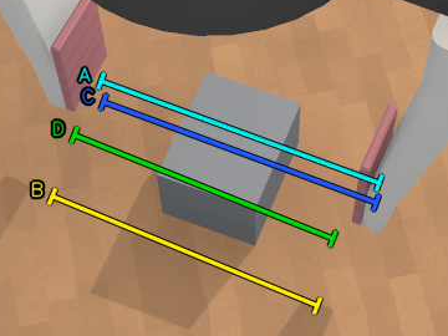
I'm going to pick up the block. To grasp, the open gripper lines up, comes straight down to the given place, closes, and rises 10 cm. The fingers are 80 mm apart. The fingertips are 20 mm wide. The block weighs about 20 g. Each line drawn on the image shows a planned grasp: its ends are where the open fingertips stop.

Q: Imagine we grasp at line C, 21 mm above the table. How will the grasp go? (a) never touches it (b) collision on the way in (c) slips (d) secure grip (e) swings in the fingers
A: d
